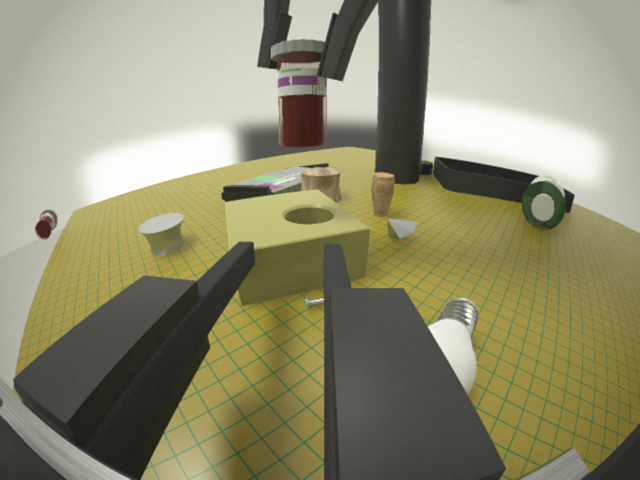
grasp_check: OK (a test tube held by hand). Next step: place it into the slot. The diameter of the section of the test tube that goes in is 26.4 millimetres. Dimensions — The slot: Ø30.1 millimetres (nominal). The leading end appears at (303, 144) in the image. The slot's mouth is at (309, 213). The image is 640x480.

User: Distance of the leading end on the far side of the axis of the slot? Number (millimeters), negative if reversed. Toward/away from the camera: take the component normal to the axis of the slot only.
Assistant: 0
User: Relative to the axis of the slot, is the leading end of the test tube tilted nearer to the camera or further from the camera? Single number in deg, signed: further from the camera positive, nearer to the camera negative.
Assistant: 0
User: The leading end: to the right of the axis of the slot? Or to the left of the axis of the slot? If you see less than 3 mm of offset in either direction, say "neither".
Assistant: neither
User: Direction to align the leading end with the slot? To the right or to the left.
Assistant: right
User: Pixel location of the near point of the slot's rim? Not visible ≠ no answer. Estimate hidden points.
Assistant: (309, 223)
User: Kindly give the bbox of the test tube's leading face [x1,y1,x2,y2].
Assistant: [282, 142, 324, 147]
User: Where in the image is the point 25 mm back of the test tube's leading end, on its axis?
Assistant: (302, 100)
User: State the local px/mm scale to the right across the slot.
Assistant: 1.6
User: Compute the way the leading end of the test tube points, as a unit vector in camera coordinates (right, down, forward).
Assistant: [0.01, 0.89, 0.46]
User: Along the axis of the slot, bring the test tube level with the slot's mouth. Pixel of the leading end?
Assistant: (305, 213)
